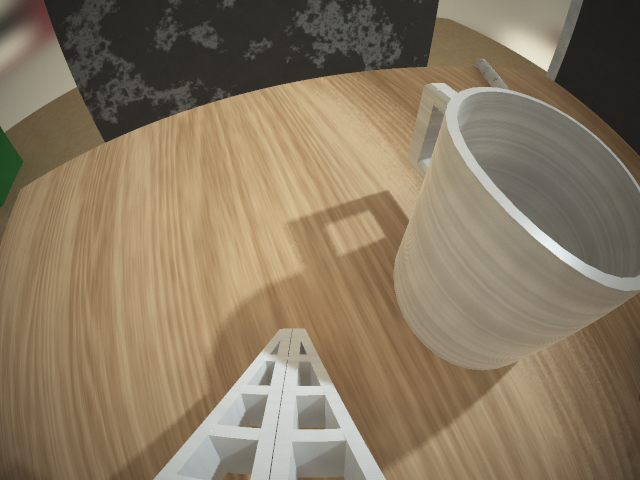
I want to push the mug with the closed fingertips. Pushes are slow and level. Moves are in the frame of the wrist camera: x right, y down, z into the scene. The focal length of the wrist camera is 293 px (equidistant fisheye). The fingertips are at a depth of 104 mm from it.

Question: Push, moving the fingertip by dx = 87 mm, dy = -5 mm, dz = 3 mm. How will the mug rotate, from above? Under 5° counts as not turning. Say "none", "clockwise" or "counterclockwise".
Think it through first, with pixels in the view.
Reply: The push goes from (293, 335) to (500, 310).
In the view, it goes mostly right.
The center of mass is at (501, 235). Projected to the push's height, it's at (482, 259).
The push's line passes below the center of mass.
Pushing right, below the center of mass, turns it counterclockwise.
Answer: counterclockwise

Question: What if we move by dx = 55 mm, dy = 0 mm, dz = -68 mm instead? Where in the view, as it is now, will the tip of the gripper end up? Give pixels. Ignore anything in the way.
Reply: (552, 423)

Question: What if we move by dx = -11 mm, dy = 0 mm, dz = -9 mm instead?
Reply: (258, 343)

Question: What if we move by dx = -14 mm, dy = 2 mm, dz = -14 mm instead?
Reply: (247, 354)

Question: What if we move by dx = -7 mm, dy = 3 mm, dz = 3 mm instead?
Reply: (275, 339)
